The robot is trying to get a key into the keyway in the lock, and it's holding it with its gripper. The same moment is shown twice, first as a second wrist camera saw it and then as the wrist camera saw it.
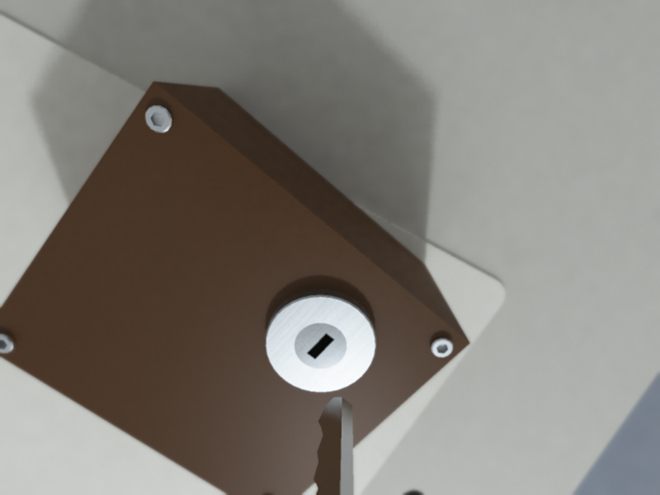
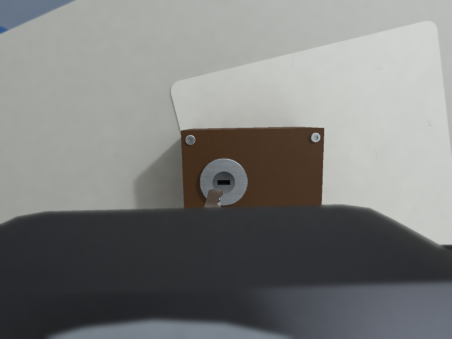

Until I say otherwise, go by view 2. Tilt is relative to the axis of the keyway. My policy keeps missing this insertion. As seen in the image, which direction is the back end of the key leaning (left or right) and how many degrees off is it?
Left, 3 degrees
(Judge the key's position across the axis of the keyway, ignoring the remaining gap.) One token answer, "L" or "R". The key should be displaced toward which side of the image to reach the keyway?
R
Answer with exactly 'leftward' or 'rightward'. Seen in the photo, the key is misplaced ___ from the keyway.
leftward
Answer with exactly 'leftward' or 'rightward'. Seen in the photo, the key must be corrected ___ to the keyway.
rightward
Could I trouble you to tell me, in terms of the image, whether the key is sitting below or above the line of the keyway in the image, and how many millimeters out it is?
Above, 0.9 mm
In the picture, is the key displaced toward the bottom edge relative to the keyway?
No
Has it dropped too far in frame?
No
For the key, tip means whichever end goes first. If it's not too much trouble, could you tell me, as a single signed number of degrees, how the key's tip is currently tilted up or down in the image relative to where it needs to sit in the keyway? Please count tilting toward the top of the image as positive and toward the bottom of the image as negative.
+6°
